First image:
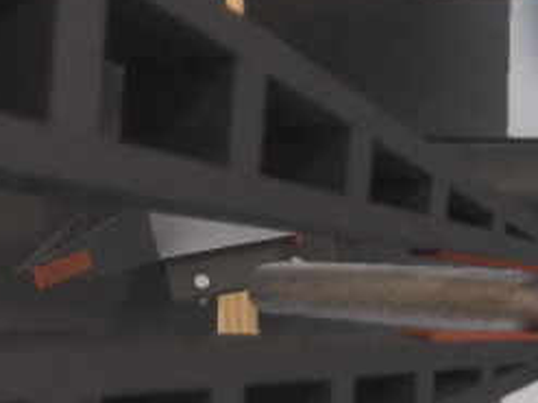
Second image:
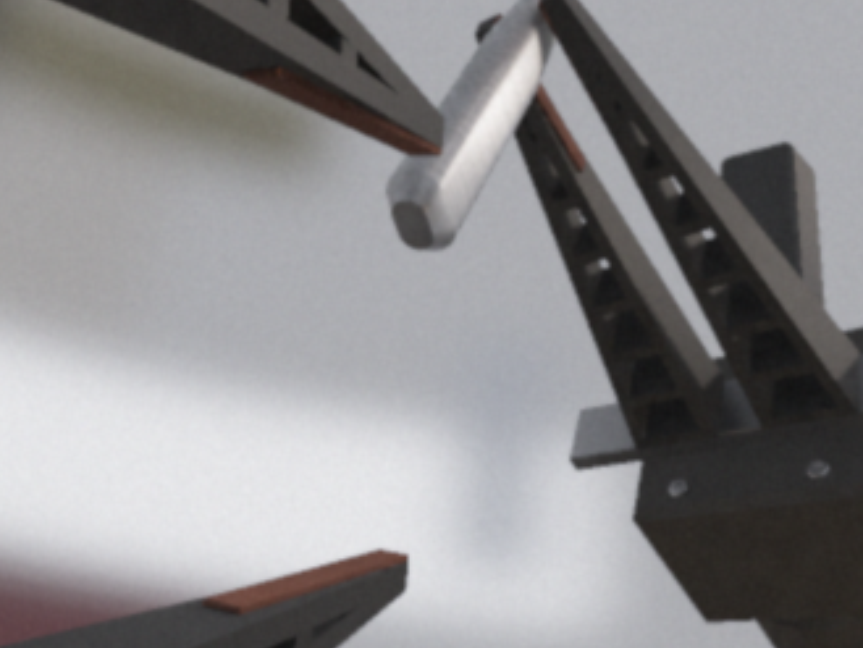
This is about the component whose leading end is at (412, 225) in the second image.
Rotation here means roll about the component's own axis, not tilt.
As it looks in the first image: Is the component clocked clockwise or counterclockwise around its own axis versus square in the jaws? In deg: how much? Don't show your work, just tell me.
counterclockwise, 12°
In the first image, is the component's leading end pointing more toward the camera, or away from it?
away
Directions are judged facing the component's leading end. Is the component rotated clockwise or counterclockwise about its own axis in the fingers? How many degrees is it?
clockwise, 12°
